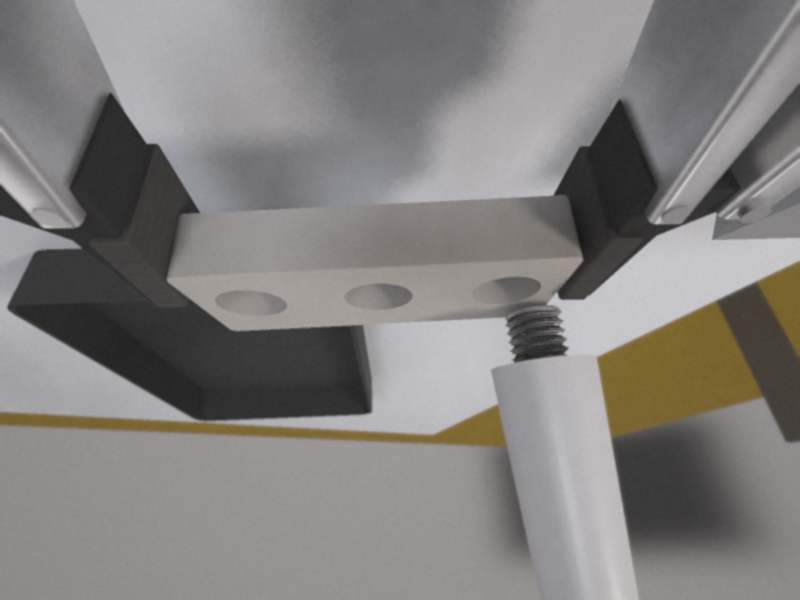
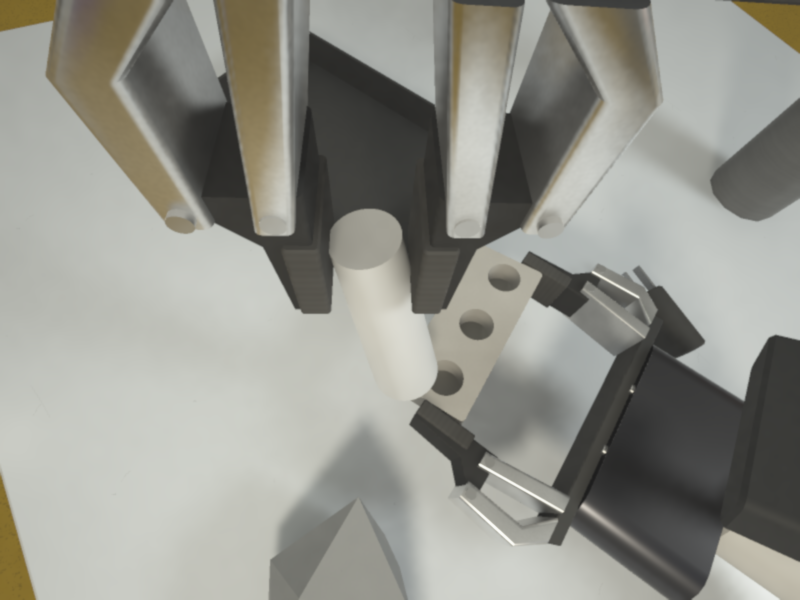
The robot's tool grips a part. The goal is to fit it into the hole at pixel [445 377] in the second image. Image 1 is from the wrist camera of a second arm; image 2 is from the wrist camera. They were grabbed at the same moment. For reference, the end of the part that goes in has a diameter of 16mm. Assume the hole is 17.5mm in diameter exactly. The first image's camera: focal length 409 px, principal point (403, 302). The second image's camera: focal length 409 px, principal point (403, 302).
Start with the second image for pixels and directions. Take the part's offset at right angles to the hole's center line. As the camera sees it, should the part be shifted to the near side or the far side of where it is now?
the far side

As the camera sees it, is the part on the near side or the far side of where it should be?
the near side

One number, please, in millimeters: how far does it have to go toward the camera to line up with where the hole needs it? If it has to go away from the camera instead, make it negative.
-5 mm

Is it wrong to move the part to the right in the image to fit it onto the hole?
No

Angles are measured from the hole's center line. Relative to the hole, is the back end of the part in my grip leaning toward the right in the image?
No

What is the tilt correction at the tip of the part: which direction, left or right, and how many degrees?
Left, 6.8°
